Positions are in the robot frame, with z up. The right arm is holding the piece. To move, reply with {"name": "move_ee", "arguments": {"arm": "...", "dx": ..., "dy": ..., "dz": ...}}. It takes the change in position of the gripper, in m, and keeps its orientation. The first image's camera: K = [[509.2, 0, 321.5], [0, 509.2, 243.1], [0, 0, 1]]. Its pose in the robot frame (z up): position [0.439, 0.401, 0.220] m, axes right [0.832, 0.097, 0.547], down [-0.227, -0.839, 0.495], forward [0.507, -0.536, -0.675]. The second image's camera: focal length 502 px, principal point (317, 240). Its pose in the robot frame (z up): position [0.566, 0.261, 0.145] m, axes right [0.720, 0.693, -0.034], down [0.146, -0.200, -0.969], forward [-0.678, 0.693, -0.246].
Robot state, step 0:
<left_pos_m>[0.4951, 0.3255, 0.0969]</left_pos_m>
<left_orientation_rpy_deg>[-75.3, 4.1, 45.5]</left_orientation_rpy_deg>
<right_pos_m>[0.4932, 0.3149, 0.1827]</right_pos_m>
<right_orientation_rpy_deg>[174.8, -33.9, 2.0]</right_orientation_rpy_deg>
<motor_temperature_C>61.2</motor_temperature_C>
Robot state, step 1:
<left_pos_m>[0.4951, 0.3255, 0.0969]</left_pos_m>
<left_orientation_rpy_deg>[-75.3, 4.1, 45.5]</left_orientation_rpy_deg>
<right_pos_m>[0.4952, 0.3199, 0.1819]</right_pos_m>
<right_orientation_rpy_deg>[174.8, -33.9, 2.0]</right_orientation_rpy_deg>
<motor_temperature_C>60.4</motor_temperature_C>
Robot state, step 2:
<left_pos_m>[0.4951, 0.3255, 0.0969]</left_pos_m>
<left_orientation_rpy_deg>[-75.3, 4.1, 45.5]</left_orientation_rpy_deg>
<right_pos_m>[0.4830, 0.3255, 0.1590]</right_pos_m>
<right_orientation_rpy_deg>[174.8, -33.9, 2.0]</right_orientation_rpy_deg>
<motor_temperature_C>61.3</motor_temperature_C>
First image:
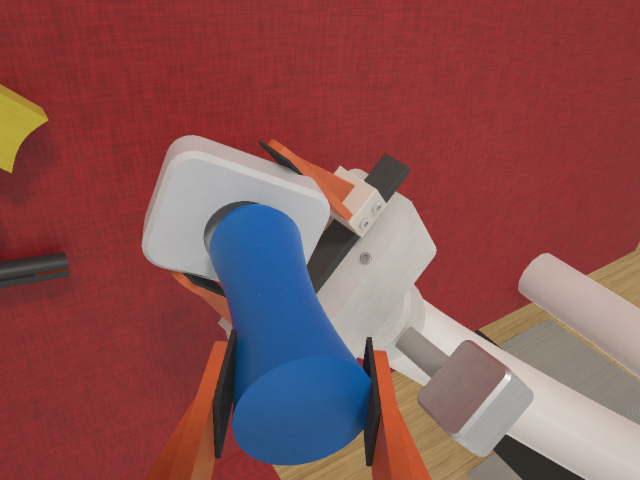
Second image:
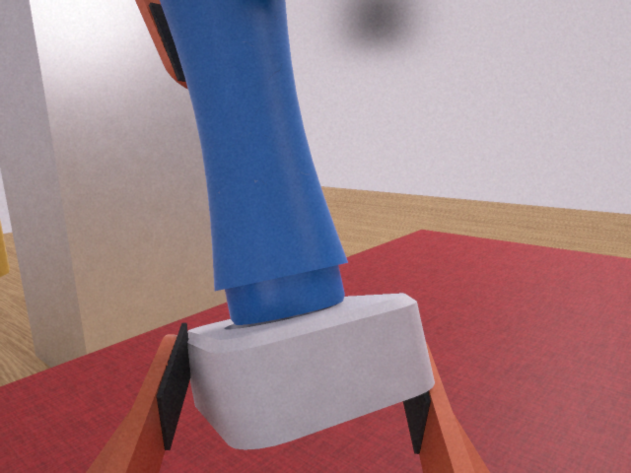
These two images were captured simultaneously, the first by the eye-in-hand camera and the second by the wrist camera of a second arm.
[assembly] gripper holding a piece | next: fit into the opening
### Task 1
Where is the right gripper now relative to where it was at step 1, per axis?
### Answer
[-0.0122, 0.0056, -0.0229]
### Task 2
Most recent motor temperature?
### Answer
61.3 C
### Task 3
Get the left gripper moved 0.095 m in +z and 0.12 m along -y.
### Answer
{"name": "move_ee", "arguments": {"arm": "left", "dx": 0.0000, "dy": -0.1200, "dz": 0.0950}}
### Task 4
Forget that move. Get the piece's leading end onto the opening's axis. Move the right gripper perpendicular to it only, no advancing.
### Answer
{"name": "move_ee", "arguments": {"arm": "right", "dx": -0.0027, "dy": 0.0001, "dz": -0.0010}}
